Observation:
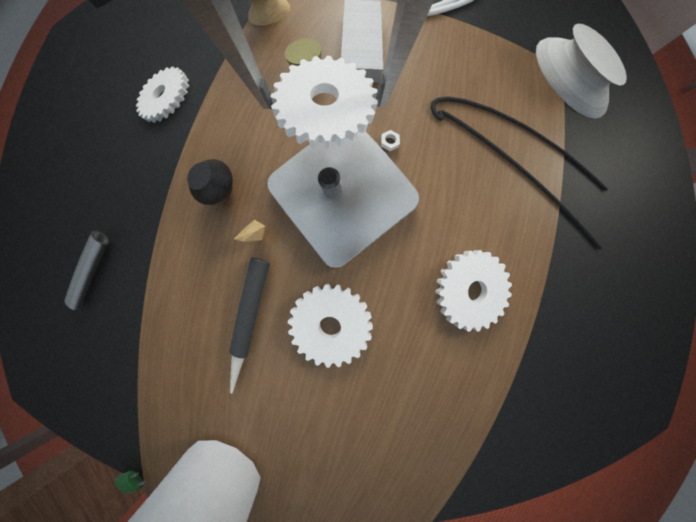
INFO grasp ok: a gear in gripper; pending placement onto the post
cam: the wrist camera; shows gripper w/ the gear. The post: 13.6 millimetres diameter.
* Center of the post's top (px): (328, 176)
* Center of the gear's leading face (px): (324, 103)
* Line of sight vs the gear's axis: 32 degrees
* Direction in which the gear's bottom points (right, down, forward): [-0.07, 0.00, 1.00]
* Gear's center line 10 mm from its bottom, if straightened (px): (322, 94)
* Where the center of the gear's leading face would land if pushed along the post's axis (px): (326, 115)
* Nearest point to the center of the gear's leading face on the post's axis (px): (326, 169)
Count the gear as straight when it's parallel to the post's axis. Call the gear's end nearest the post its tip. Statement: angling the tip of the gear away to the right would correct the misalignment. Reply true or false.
true
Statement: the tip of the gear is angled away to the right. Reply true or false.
false
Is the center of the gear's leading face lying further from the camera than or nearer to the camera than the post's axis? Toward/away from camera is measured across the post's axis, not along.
Further
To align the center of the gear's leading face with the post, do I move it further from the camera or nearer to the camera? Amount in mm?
Nearer, 40.6 mm
